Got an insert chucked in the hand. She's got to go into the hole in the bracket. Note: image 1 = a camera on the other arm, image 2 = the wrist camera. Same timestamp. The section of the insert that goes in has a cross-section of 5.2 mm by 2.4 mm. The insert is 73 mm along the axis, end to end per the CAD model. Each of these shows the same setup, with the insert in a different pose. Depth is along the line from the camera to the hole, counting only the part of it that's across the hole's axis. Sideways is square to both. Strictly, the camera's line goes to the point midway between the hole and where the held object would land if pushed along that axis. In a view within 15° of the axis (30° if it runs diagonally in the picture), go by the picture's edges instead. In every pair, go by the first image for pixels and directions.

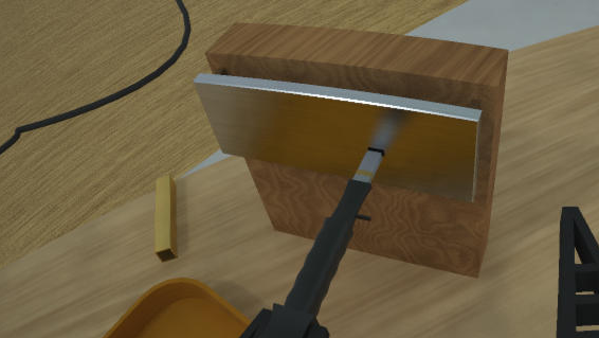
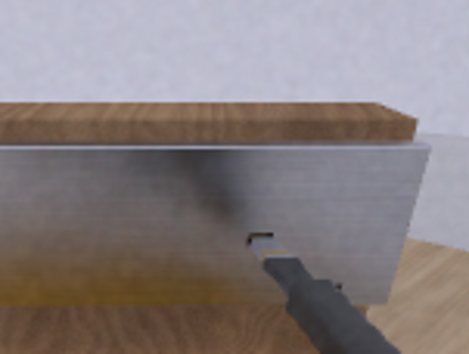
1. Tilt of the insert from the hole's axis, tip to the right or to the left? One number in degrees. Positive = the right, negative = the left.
0.0
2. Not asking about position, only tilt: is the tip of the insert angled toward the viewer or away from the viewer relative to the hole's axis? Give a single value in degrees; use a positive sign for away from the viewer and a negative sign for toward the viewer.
0.0
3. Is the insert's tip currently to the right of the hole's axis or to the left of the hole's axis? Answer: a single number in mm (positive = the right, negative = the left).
0
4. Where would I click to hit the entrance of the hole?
(376, 151)

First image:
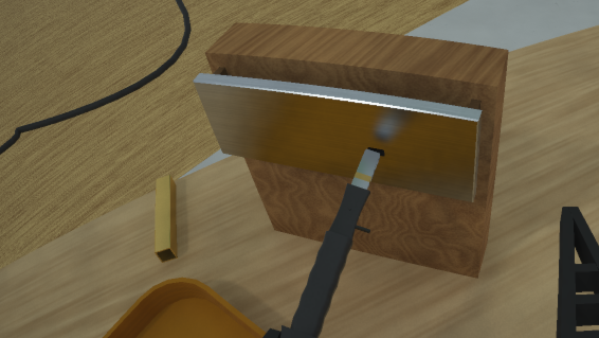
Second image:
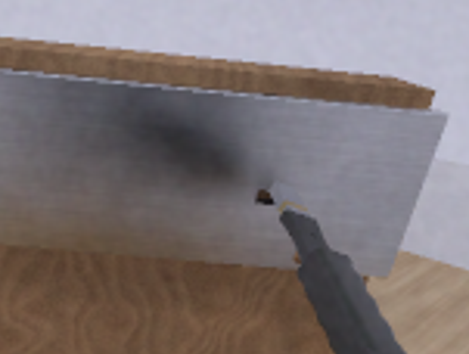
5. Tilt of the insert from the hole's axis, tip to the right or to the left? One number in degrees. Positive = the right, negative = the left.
-4.2
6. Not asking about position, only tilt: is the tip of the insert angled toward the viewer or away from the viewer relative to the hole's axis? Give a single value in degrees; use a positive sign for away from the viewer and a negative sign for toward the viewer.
-10.8
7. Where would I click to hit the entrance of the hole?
(376, 151)

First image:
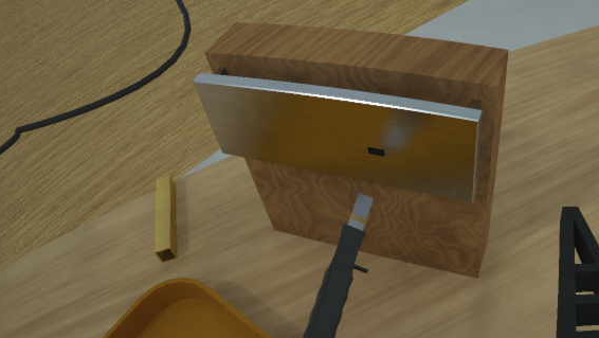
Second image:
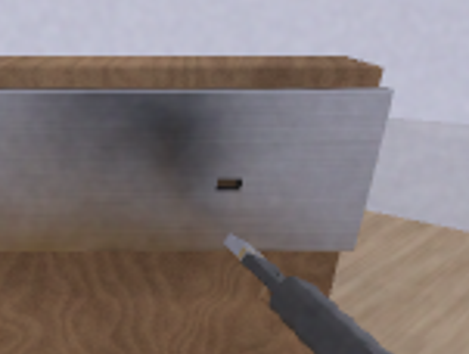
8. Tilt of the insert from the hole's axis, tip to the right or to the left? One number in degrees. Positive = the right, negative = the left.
-4.8
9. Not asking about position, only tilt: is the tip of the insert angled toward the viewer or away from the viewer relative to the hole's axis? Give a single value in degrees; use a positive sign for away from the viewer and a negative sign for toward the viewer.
2.0
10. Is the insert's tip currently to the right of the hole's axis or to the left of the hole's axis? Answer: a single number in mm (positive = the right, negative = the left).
3
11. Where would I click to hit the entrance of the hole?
(376, 151)
